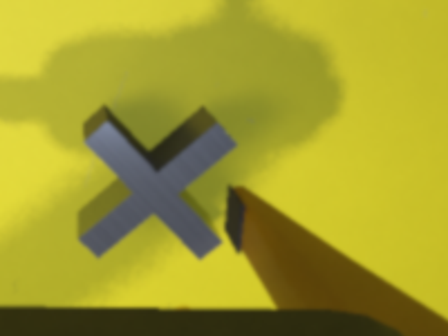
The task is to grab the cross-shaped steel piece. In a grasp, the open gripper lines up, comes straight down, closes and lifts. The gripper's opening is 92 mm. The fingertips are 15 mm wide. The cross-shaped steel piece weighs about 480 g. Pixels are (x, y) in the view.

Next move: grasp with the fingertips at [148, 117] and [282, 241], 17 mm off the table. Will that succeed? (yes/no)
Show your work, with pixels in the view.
Way in: clear.
The fingers overlap it by 13 mm from their tips.
Width at the pads: 19 mm
Once gripped, the pads press on it head-on.
Weight: about 480 g
Center of mass: [151, 180], 22 mm horizontally from the middle of where it's gripped
The pads can hold that.
Answer: yes
